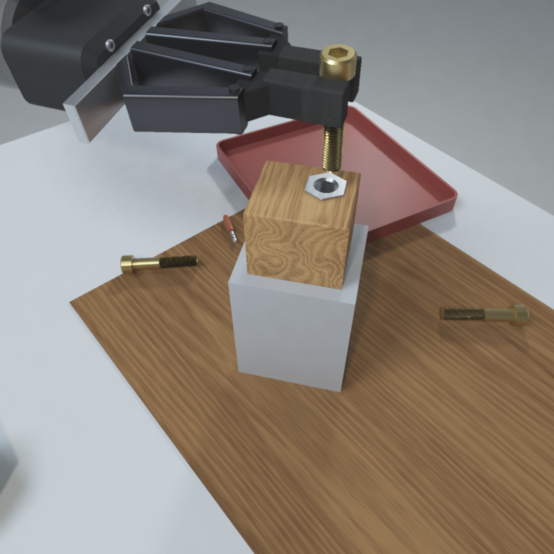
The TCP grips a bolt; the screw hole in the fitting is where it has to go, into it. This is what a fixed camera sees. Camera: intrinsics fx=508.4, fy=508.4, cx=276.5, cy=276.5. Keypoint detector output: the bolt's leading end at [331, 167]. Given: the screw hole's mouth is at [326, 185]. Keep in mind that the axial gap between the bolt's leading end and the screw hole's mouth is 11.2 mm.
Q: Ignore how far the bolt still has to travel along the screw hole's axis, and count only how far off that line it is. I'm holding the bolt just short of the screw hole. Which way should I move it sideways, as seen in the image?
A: Left.

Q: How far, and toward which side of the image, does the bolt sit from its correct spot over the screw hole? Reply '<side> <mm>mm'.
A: right 2mm

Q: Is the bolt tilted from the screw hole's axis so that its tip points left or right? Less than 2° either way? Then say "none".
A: none

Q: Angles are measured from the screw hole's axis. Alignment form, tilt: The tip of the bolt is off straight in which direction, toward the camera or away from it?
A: The tip is off straight by 5° away from the camera.

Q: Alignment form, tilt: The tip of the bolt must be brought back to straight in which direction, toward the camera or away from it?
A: The tip must be brought back 5° toward the camera.

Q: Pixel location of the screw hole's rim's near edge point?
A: [325, 191]

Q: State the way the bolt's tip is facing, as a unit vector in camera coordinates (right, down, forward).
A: [0.04, 0.61, 0.79]

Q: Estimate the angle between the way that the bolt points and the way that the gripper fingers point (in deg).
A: 90°

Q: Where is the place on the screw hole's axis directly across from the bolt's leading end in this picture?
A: [327, 167]

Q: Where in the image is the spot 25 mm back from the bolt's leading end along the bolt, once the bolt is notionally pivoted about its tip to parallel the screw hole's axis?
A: [335, 123]

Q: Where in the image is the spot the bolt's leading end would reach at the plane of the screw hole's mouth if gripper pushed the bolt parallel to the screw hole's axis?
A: [330, 184]
